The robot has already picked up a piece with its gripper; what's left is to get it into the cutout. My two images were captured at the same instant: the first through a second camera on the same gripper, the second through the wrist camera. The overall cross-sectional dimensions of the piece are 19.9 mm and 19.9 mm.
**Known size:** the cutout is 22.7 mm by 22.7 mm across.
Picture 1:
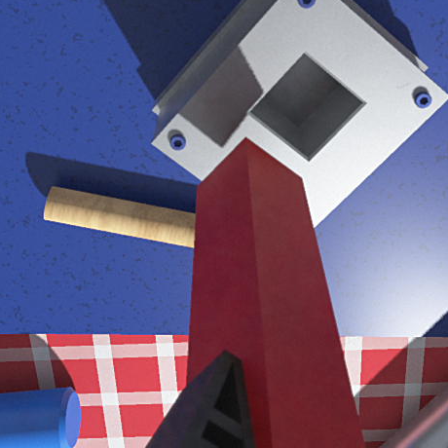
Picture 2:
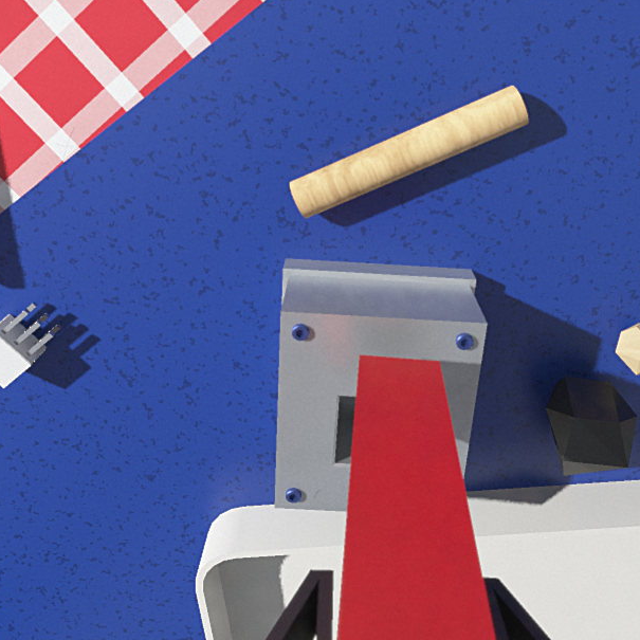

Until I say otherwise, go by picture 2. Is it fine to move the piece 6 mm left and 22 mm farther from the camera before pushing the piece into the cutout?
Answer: No. Swing the piece's rear end 2.7° right and 4.5° farther from the camera, pivoting on its leading end. Then make that move, and guide it straight in.
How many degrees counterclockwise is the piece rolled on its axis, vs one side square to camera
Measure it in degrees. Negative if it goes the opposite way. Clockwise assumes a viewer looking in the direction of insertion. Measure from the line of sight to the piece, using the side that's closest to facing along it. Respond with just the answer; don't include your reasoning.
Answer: -6.8
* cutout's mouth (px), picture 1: (306, 108)
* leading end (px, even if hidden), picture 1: (249, 179)
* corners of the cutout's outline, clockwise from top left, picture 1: (304, 53), (364, 103), (308, 159), (249, 112)
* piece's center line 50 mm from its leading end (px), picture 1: (262, 333)
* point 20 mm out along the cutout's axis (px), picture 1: (318, 138)
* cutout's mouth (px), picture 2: (376, 433)
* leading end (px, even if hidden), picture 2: (396, 391)
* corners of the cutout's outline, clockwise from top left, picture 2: (339, 397), (420, 402), (412, 468), (334, 464)
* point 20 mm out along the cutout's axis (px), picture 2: (380, 483)
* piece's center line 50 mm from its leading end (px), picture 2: (402, 533)
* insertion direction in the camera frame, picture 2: [0.00, -0.32, 0.95]
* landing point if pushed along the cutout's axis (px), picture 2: (392, 365)
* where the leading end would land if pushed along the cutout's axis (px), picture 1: (247, 157)
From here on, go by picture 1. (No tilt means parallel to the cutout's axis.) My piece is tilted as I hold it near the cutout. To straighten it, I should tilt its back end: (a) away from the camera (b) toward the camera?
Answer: b
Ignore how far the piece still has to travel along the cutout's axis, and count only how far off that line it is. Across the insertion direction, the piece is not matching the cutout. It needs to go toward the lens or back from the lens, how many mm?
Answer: Toward the lens, 11 mm.
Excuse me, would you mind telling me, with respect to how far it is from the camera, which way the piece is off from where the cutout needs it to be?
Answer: Too far from the camera
